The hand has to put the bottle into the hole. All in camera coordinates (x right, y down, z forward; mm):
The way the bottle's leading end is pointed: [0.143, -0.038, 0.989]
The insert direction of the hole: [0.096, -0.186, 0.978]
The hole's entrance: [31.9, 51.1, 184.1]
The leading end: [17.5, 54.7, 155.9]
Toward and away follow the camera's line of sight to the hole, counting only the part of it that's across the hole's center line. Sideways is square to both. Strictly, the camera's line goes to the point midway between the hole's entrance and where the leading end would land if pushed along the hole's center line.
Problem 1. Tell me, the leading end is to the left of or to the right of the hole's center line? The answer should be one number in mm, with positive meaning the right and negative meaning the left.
-11
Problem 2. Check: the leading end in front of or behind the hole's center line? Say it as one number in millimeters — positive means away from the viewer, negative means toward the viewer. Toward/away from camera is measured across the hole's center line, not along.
-3
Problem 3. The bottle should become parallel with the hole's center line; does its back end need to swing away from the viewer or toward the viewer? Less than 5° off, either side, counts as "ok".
away
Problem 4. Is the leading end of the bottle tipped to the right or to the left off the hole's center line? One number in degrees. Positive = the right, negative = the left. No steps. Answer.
2
